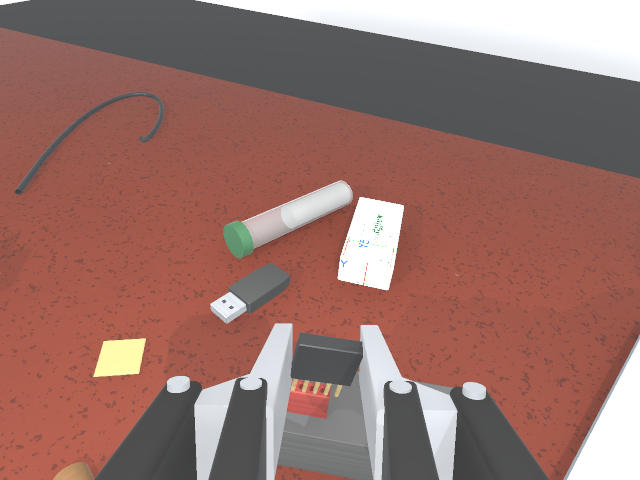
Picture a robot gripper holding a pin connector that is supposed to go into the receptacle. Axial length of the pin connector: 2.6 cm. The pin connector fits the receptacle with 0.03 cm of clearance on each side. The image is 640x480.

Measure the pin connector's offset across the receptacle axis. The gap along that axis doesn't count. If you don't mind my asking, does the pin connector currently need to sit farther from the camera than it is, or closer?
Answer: farther

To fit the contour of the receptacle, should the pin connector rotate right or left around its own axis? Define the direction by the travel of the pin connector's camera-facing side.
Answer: Left

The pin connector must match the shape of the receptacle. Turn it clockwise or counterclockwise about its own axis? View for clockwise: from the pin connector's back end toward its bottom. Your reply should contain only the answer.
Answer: Clockwise

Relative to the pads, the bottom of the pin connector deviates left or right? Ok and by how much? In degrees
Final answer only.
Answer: 11 degrees left

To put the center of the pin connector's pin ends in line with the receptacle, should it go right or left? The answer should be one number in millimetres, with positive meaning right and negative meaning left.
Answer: -4

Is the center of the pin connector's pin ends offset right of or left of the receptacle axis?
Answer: Right

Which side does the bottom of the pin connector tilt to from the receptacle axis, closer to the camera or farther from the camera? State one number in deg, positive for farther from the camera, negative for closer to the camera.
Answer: 1

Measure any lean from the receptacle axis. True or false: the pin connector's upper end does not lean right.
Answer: false

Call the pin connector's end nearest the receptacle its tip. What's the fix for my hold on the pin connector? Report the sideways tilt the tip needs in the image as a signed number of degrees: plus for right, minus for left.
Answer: 7°

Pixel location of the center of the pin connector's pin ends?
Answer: (314, 392)

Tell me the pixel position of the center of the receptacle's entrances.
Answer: (301, 386)

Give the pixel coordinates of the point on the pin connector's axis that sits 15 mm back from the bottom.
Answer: (324, 364)

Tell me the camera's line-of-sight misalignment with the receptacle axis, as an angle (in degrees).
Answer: 34

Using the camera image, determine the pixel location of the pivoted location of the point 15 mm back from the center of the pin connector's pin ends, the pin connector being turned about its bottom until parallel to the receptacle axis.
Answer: (318, 363)

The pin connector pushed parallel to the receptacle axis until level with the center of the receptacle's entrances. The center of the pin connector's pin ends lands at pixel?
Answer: (314, 394)

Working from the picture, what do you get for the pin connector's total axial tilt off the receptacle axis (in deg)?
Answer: 7
